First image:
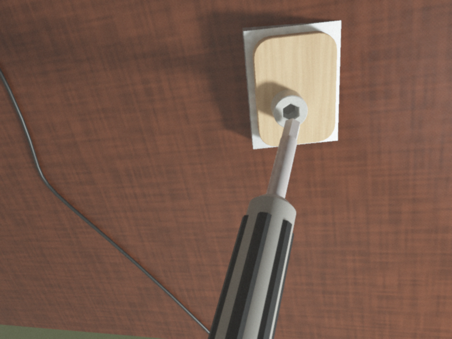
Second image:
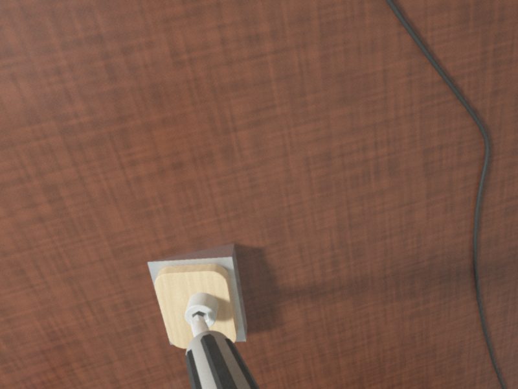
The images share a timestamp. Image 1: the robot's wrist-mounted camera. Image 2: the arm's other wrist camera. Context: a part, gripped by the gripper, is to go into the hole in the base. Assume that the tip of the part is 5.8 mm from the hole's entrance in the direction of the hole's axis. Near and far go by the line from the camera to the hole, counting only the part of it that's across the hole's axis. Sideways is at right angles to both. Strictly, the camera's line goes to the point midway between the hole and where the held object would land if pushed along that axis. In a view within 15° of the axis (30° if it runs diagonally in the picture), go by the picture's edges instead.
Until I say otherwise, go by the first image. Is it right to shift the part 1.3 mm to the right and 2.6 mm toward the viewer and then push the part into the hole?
Not yet. Swing the part's rear end 28° to the right and 17° toward the viewer, pivoting on its tip. Twist it 4° anticlockwise, as seen from its rear end. Then make that move, and push it straight in.

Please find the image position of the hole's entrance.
[290, 112]

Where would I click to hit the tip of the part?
[292, 123]

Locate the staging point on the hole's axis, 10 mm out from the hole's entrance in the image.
[294, 120]

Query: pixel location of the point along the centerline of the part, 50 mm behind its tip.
[268, 225]

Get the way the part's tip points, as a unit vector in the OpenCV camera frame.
[0.26, -0.80, 0.55]

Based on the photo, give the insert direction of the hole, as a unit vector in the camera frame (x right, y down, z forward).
[-0.04, -0.46, 0.89]

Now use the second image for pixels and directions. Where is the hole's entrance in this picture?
[200, 317]

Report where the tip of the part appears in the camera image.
[197, 321]

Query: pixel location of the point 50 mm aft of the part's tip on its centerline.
[212, 360]

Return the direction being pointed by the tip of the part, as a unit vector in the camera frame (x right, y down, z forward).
[-0.26, 0.00, 0.97]

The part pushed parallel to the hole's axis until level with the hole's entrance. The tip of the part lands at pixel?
[199, 313]

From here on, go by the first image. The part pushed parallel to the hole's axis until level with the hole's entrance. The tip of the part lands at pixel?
[290, 118]
